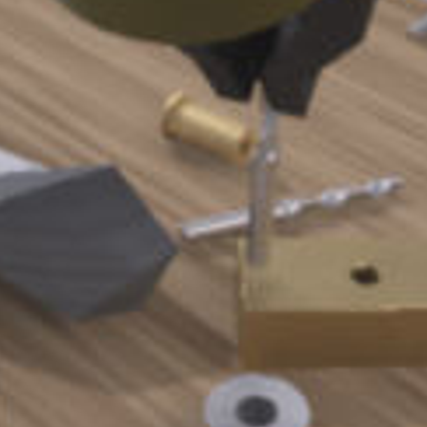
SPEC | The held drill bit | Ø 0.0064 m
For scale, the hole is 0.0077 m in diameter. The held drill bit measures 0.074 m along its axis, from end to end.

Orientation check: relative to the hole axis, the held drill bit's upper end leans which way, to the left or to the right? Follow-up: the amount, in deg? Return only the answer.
0.0 degrees

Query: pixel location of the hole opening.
x=365, y=274

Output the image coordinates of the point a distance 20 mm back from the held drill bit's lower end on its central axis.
x=263, y=196

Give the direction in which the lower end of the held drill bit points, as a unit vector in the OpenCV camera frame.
[-0.01, 0.86, 0.51]

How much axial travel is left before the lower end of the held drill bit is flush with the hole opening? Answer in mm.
4.0 mm

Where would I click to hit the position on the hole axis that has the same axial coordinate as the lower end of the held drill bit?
x=367, y=262

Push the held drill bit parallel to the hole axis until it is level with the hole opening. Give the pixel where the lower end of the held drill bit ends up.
x=256, y=274
